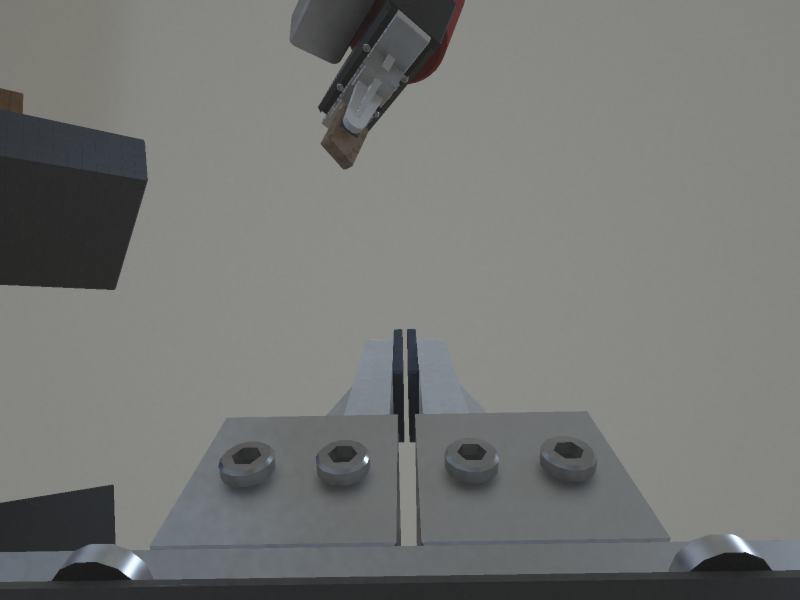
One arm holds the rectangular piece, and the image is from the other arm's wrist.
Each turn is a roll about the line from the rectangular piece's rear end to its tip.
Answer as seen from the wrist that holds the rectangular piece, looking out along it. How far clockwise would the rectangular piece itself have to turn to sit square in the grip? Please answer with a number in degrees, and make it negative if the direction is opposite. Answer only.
18.2
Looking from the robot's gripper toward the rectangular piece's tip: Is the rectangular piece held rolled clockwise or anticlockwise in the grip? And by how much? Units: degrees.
18.2° anticlockwise
